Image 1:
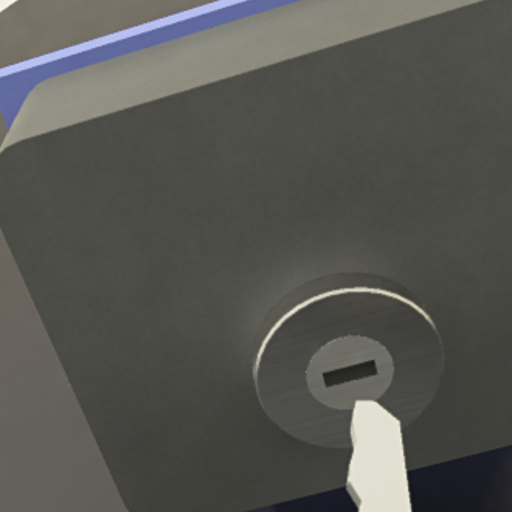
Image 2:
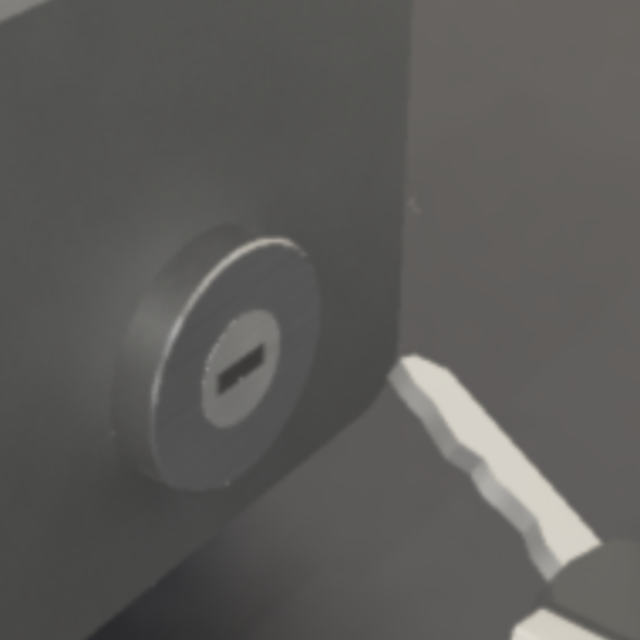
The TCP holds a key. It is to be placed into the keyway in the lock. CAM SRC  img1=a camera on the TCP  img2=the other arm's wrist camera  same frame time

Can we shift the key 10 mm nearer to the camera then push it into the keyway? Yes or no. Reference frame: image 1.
No. That move goes the wrong way. Swing the key's back end 11° to the right and 24° nearer to the camera, pivoting on its leading end. Turn it 15° anticlockwise, as seen from its back end. Move the key 10 mm further from the camera. Then slide it straight in.
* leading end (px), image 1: (364, 406)
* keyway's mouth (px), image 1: (350, 373)
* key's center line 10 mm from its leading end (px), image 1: (371, 474)
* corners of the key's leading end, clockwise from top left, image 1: (356, 401), (374, 401), (371, 411), (353, 410)
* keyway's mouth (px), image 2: (241, 368)
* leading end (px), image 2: (401, 366)
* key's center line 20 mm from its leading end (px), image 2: (522, 503)
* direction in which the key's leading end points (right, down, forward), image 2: [-0.65, -0.72, 0.25]
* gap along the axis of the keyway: 22 mm
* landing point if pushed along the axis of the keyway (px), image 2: (239, 298)
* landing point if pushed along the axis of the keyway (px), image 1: (336, 325)
